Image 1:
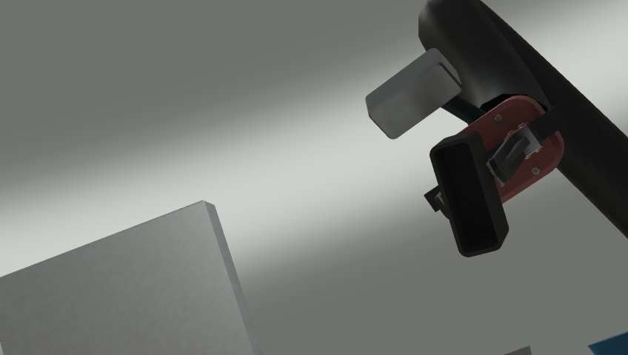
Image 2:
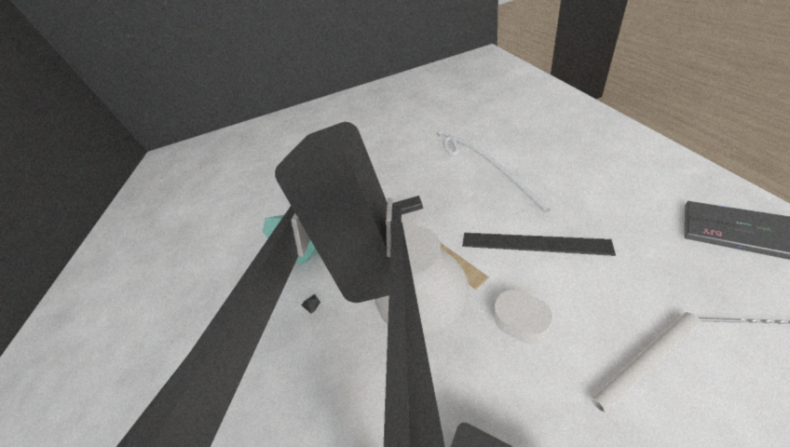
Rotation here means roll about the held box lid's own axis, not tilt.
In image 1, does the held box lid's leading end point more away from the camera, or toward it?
toward

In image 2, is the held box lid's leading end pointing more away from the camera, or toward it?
away

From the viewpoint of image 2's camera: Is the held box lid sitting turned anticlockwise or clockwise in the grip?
anticlockwise
